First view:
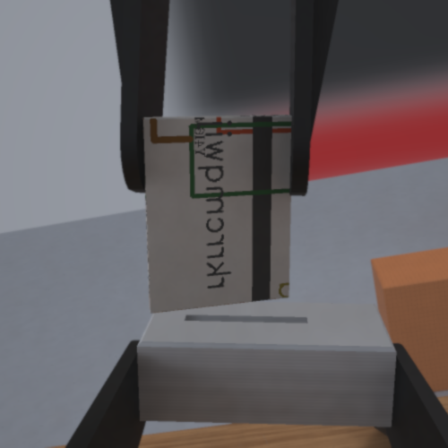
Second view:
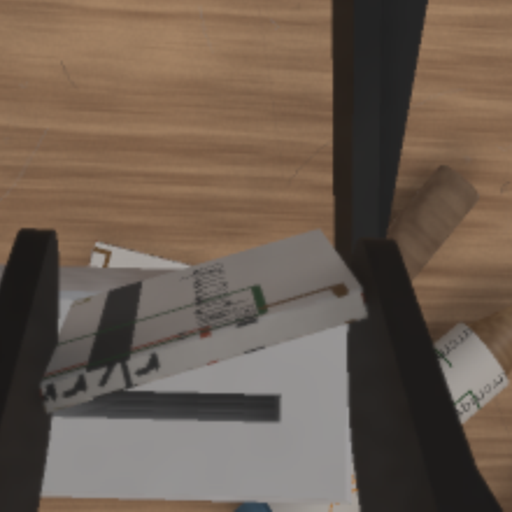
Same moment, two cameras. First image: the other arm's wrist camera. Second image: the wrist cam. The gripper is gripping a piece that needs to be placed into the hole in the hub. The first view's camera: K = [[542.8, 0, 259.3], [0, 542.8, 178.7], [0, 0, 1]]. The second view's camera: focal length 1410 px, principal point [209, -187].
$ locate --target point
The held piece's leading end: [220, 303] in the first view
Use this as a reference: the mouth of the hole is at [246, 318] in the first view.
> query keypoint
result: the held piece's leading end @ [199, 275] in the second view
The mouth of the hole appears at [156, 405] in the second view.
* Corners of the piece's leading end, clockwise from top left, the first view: [149, 308], [285, 293], [289, 298], [150, 314]
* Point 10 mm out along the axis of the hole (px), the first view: [246, 271]
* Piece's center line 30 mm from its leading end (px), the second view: [204, 344]
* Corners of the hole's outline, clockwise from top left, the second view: [33, 388], [281, 394], [280, 422], [32, 416]
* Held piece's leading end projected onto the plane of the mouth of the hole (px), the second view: [198, 259]
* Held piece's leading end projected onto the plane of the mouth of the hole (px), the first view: [221, 355]

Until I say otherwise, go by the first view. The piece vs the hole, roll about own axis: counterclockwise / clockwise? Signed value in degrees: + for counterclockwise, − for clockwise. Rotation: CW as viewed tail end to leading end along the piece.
17

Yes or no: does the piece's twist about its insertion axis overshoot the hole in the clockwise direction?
No

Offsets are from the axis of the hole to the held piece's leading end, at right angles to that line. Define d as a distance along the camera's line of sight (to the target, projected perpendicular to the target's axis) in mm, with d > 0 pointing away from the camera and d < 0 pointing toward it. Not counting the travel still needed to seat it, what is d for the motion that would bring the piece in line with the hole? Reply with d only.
13.8

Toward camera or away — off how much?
13.8 mm toward the camera.

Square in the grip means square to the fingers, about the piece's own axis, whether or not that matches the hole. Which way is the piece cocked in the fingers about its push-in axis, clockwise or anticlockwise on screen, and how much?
anticlockwise, 17°

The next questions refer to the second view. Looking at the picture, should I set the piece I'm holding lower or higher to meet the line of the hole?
lower

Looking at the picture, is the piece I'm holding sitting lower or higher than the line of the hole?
higher
